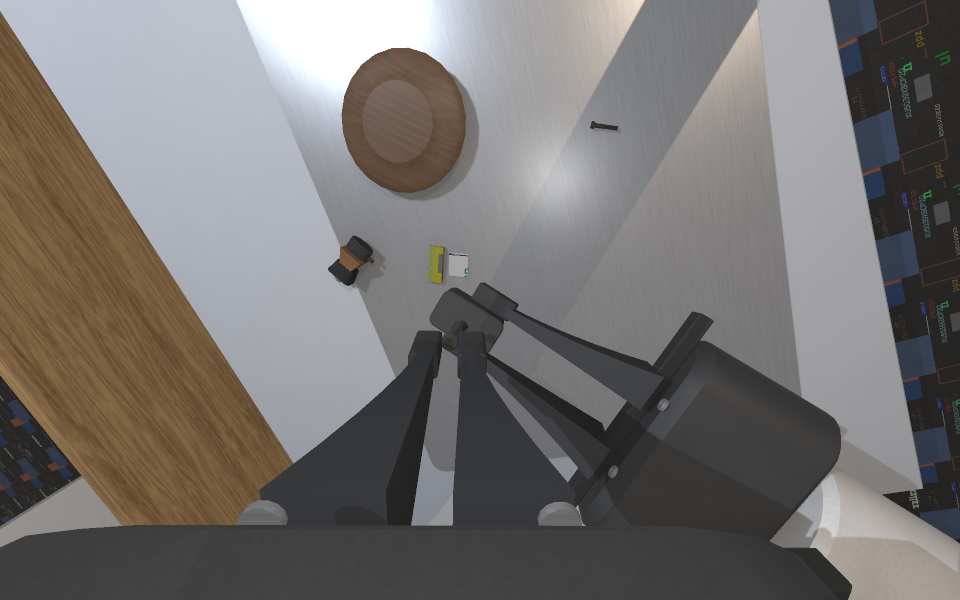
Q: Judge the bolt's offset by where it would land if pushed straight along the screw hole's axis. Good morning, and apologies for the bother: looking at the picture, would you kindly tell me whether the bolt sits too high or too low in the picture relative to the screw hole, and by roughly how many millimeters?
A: Too high, by 3.1 mm

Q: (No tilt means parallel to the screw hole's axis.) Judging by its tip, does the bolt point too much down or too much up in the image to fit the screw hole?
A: up

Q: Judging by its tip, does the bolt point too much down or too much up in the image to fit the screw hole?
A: up
